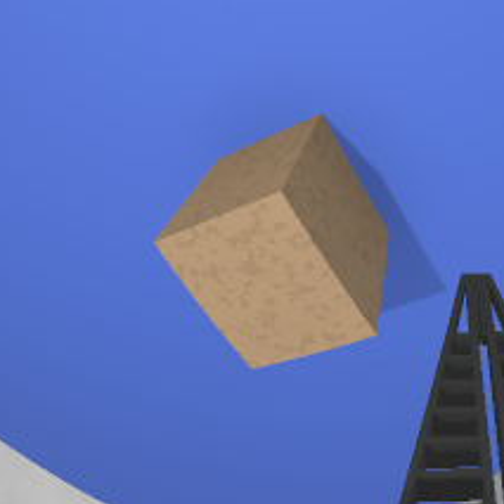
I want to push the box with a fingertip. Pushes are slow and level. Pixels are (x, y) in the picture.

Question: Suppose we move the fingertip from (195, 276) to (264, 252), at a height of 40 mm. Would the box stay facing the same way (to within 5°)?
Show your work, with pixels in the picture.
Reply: In the picture, it goes mostly right.
The center of mass is at (285, 238). Projected to the push's height, it's at (281, 248).
The push's line passes through the center of mass.
Pushing right, through the center of mass, slides it with almost no turn.
Answer: Yes.
